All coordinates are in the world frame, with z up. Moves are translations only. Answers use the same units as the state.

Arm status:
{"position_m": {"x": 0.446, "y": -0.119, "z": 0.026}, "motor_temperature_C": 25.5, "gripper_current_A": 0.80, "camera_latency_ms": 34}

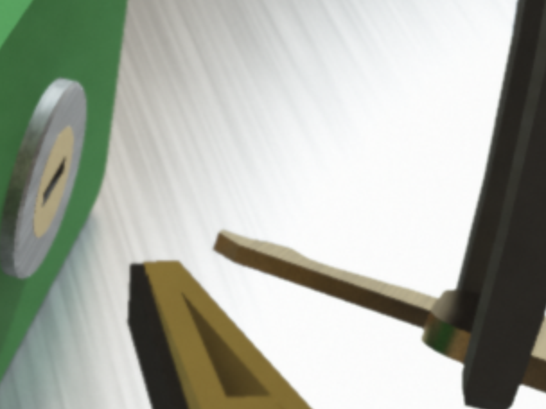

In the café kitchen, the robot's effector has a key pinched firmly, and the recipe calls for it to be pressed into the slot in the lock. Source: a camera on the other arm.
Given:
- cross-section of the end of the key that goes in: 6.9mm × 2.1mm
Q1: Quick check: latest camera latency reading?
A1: 34 ms
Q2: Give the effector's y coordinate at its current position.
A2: -0.119
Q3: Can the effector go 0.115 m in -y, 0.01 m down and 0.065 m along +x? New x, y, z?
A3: {"x": 0.511, "y": -0.234, "z": 0.016}
